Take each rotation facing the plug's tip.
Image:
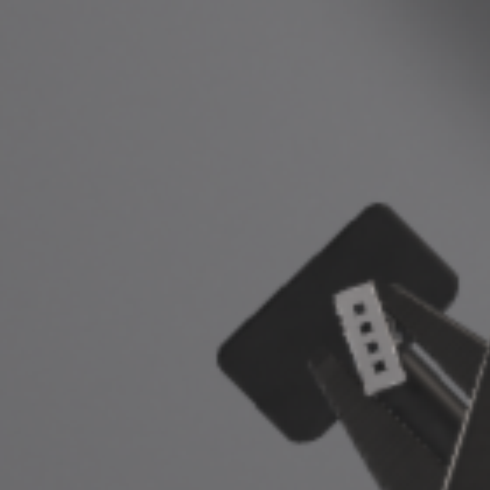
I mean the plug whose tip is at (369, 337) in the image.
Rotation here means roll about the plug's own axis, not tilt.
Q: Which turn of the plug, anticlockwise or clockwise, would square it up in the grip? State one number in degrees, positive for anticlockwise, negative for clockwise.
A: 24
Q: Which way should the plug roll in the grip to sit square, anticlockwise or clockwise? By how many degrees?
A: Anticlockwise, 24°
